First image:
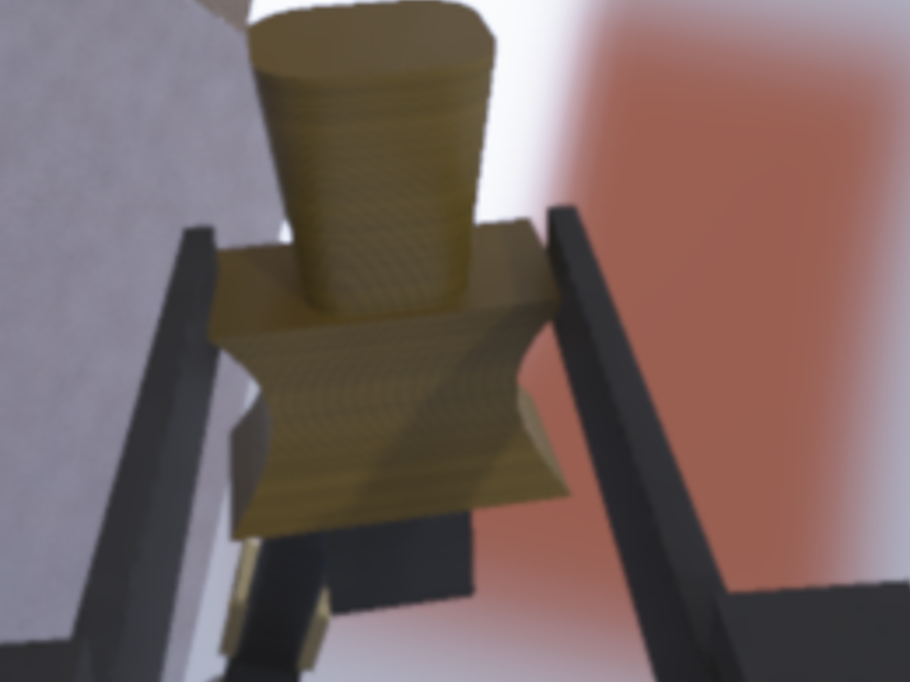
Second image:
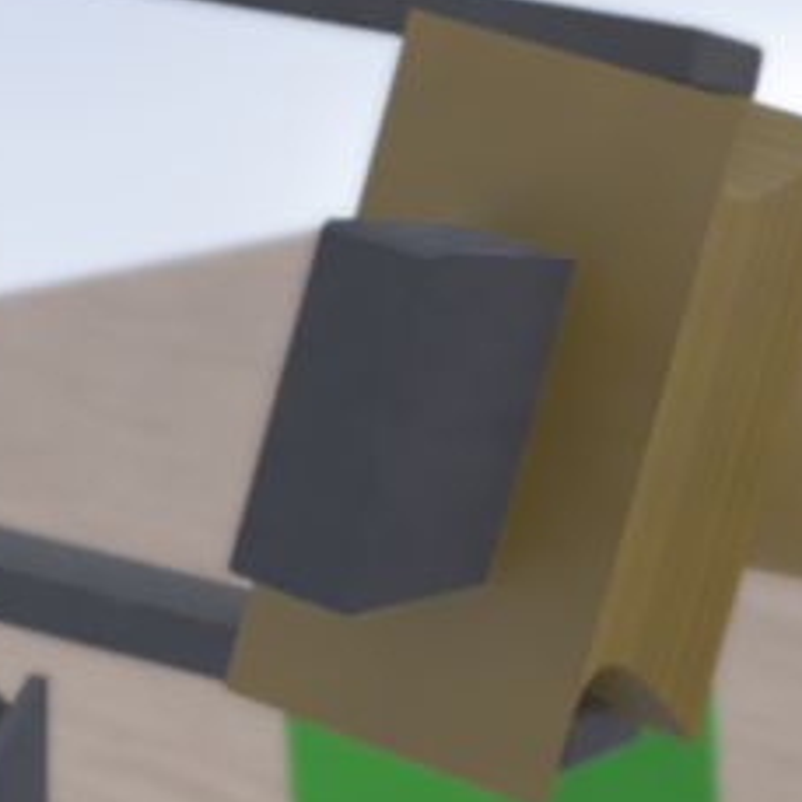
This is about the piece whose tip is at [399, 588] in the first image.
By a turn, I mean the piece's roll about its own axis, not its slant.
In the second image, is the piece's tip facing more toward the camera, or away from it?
toward
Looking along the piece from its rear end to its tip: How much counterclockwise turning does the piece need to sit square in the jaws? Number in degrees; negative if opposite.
-6
